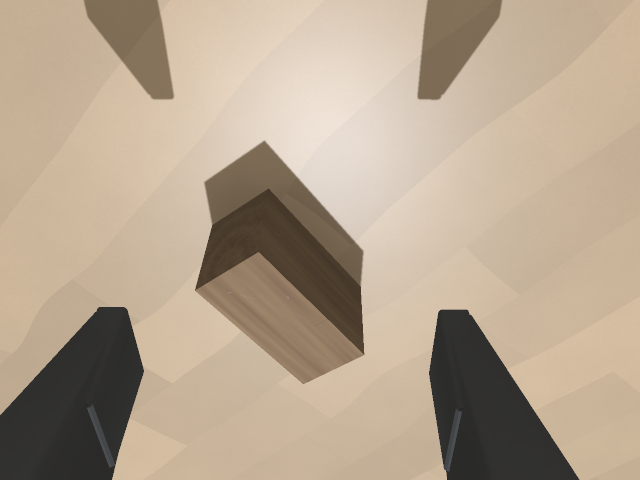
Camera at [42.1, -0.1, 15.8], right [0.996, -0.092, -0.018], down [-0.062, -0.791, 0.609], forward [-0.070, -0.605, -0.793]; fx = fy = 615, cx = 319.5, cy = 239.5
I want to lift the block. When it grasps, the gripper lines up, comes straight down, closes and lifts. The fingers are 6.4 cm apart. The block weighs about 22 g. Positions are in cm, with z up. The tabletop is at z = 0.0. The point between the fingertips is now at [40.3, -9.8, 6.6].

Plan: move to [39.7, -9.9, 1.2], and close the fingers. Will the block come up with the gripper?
No

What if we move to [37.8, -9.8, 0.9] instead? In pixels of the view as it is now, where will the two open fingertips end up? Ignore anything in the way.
[103, 200] and [321, 201]

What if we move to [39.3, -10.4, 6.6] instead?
[97, 359] and [384, 362]
